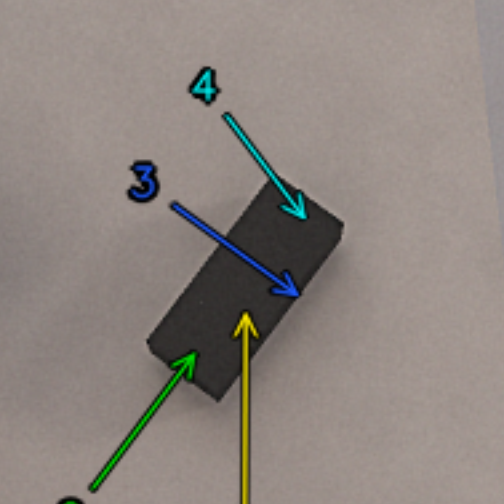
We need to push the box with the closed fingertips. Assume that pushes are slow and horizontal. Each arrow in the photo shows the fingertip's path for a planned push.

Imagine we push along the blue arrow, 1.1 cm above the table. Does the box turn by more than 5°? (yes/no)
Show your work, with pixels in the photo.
The push goes from (174, 205) to (296, 294).
In the photo, it goes mostly right.
The center of mass is at (245, 289).
The push's line passes above the center of mass.
Pushing right, above the center of mass, turns it clockwise.
Answer: yes
